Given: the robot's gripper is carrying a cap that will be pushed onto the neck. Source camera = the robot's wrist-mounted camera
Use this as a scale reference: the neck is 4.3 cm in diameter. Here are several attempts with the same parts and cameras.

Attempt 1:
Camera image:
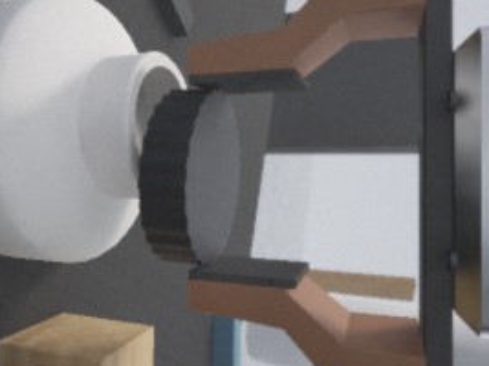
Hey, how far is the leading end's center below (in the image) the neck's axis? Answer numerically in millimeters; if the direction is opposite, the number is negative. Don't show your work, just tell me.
14
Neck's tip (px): x=165, y=126
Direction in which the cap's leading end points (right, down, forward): [-0.95, -0.05, 0.32]

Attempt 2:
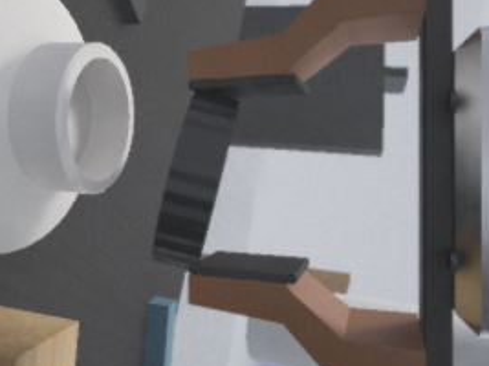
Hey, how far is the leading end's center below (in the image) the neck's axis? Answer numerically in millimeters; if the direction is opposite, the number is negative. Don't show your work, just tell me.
14
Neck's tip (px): x=102, y=120
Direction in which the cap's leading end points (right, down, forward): [-0.97, -0.24, 0.01]

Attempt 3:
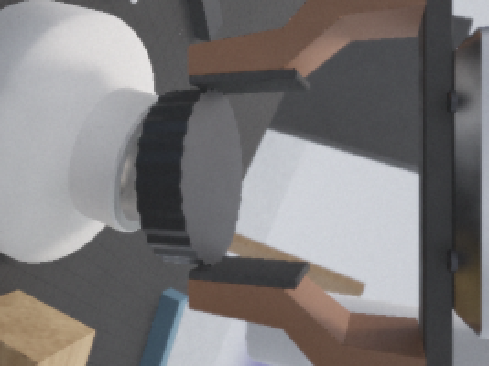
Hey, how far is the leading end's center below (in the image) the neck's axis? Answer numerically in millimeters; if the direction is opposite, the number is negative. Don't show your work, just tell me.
0
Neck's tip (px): x=153, y=167
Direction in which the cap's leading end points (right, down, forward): [-0.93, 0.00, 0.36]

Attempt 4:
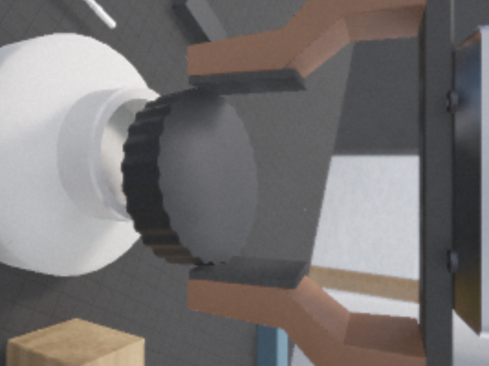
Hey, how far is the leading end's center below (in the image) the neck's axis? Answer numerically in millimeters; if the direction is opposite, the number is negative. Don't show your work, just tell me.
7
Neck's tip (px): x=143, y=154
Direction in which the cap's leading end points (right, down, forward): [-0.82, 0.12, 0.55]

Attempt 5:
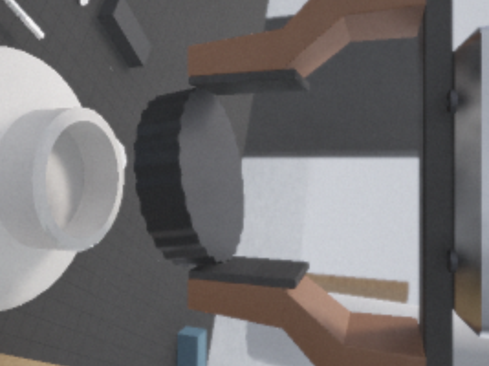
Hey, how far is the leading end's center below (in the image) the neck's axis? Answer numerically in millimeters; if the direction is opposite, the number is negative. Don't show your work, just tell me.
0
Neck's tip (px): x=86, y=179
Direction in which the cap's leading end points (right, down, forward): [-0.92, 0.14, 0.35]

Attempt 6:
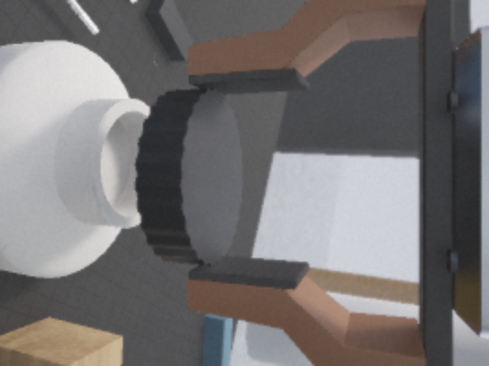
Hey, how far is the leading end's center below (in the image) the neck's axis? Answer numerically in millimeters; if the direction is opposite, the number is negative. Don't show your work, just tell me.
3
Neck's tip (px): x=134, y=163
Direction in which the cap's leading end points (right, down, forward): [-0.93, 0.00, 0.36]

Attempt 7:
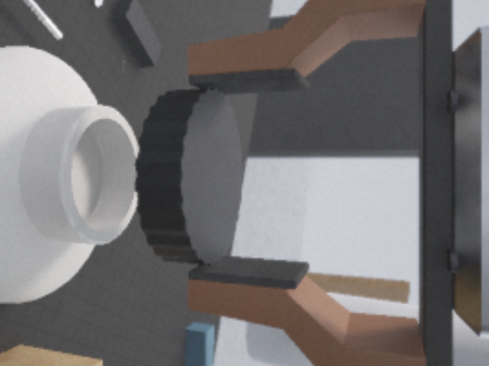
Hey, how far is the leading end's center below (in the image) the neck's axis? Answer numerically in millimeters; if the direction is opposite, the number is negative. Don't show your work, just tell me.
0
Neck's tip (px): x=108, y=174
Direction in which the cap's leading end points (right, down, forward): [-0.93, 0.00, 0.36]

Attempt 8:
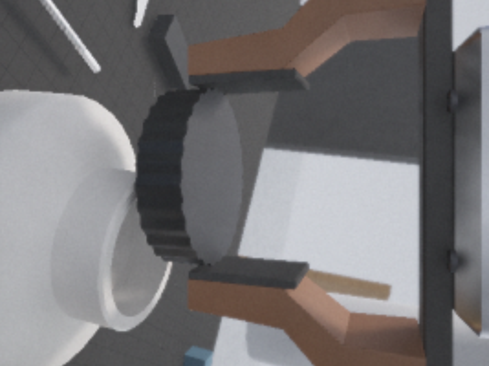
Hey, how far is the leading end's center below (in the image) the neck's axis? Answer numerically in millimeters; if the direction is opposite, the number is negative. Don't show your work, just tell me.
-22
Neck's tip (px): x=146, y=251
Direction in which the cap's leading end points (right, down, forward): [-0.93, 0.00, 0.36]
